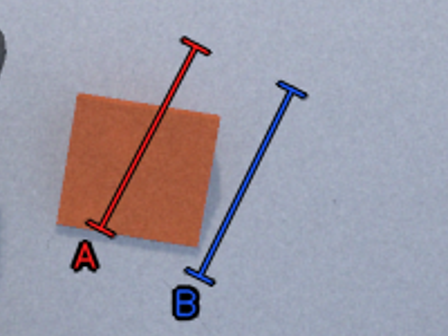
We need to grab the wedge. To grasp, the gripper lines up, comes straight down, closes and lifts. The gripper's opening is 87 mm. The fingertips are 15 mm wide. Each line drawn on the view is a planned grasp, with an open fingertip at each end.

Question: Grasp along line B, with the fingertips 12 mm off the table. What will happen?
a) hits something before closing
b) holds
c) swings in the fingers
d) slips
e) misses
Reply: e
